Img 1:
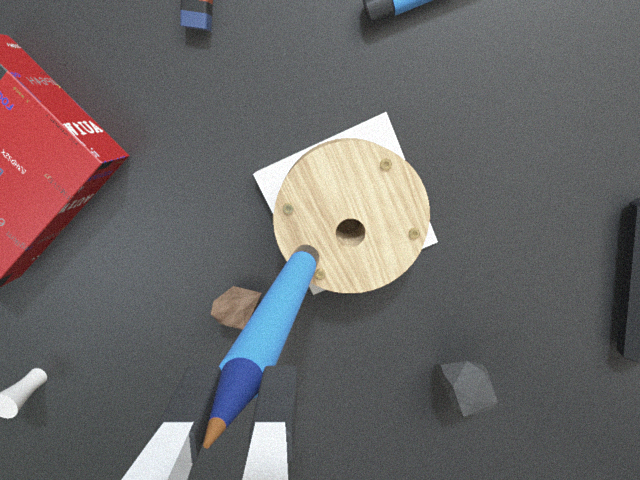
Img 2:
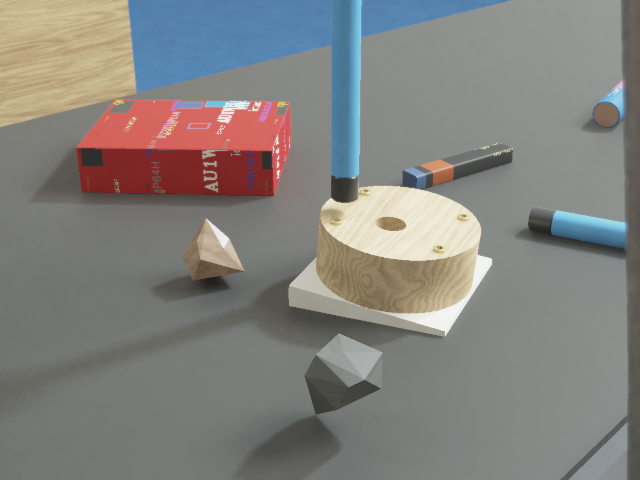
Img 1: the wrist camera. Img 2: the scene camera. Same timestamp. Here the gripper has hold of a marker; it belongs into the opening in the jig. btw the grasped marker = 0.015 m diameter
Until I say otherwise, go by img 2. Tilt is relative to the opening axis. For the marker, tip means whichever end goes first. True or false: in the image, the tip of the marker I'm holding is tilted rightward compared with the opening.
True
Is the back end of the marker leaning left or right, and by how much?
Left, 5°
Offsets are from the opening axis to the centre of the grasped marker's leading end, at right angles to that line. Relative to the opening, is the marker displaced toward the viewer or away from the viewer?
Away from the viewer
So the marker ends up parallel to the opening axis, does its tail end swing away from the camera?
No
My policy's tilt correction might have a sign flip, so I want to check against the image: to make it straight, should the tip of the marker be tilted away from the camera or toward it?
The tip should be tilted away from the camera.
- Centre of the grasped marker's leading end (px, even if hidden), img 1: (306, 257)
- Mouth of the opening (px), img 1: (350, 232)
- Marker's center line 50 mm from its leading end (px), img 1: (288, 290)
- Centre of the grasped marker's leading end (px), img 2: (344, 199)
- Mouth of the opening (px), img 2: (390, 223)
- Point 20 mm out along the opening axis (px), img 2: (394, 190)
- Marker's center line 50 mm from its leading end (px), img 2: (345, 109)
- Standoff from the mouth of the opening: 7.7 mm
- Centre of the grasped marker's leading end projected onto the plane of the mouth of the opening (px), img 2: (343, 211)
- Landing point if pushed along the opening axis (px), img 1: (306, 252)
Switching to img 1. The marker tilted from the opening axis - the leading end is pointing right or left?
Right
